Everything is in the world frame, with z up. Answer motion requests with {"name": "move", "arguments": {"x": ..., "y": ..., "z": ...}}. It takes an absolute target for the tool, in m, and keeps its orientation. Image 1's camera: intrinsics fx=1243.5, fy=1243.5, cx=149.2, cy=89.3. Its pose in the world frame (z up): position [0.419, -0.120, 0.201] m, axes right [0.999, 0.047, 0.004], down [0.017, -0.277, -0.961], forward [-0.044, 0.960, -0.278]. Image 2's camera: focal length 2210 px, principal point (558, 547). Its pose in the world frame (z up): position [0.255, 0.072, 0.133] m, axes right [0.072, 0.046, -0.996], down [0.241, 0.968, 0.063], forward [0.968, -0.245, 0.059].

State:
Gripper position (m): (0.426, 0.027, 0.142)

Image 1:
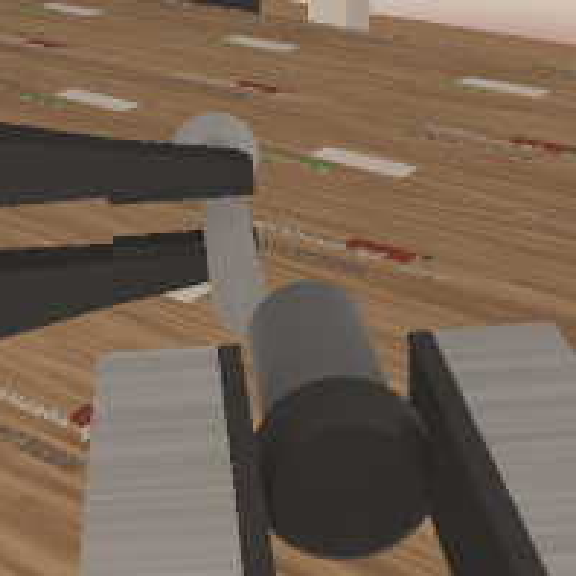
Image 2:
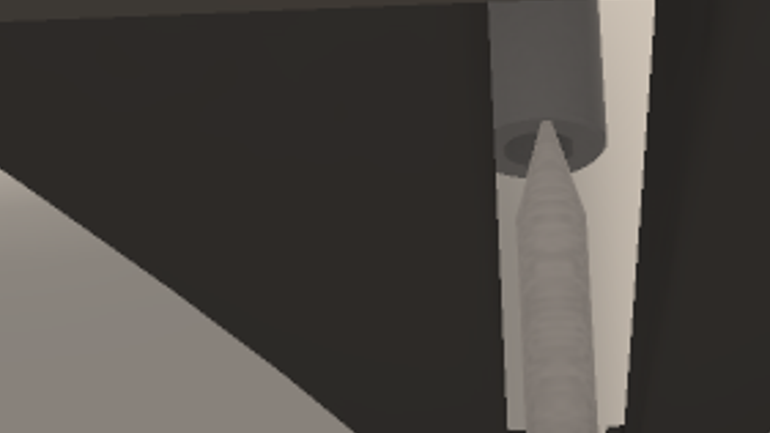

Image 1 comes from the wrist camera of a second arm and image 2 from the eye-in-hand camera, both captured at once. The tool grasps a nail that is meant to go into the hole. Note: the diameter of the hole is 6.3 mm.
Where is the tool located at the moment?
(0.426, 0.027, 0.142)

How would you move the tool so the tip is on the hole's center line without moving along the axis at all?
{"name": "move", "arguments": {"x": 0.432, "y": 0.027, "z": 0.143}}
